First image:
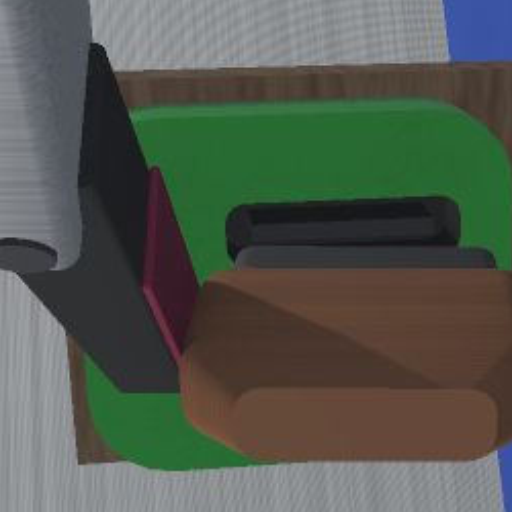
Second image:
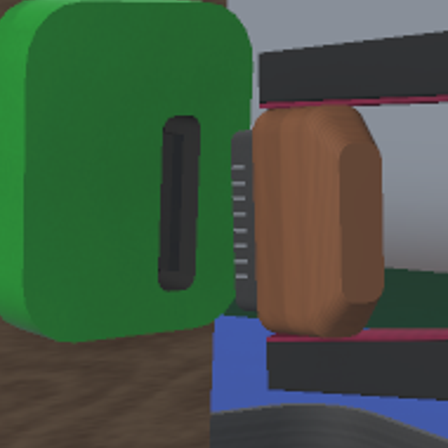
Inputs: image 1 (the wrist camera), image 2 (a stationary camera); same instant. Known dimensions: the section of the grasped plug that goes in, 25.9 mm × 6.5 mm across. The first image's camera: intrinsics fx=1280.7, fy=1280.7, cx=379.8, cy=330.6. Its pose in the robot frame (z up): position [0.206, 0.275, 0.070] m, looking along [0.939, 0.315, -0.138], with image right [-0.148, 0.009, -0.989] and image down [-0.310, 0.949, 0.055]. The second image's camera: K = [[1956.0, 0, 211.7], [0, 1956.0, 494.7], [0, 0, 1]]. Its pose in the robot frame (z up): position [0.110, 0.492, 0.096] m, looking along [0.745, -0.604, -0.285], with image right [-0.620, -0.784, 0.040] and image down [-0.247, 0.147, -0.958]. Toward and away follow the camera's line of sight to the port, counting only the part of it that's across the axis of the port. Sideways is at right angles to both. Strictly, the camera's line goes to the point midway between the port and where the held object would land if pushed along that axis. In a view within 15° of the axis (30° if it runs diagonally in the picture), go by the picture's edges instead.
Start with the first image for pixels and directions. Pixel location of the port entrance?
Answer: (344, 231)
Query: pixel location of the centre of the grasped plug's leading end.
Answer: (366, 275)
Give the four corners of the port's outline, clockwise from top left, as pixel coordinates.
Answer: (224, 204), (460, 194), (460, 256), (227, 267)
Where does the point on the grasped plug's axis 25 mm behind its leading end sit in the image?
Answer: (365, 401)
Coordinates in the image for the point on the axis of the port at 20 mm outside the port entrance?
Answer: (369, 279)
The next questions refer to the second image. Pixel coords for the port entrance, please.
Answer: (179, 204)
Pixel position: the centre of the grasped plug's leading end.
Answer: (251, 221)
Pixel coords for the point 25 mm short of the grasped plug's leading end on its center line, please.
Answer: (346, 222)
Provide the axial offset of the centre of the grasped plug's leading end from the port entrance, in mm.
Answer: 17.6 mm
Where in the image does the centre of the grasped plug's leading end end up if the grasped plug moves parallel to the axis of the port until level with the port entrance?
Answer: (177, 204)
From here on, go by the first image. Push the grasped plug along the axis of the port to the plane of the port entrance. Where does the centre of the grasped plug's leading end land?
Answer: (344, 233)
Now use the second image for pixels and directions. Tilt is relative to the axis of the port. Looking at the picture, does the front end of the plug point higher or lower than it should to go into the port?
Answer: lower
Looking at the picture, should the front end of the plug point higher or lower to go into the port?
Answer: higher
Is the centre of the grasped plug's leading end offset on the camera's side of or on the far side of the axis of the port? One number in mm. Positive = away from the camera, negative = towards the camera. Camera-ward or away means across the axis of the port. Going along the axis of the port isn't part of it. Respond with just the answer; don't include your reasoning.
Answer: -0.3
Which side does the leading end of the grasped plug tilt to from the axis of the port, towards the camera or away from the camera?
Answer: Away
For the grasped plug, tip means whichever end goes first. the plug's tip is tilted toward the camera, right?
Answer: no
